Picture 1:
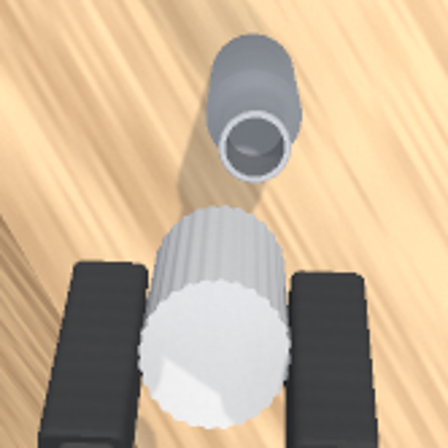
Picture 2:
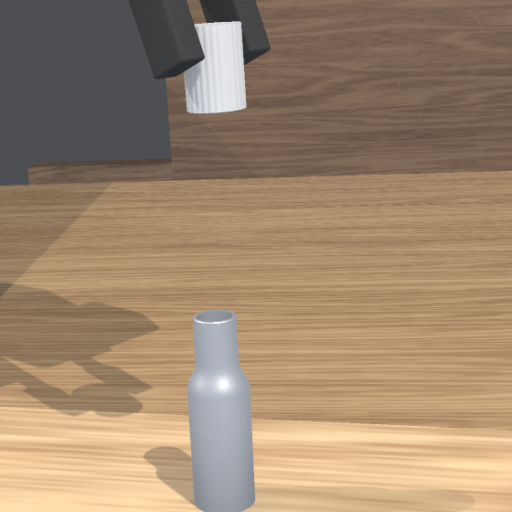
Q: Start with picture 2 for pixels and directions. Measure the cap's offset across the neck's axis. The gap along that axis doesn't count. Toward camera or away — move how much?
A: 3.6 mm toward the camera.

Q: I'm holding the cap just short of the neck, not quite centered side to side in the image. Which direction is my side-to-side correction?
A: Leftward.

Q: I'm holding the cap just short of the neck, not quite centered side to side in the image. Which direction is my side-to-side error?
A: Rightward.
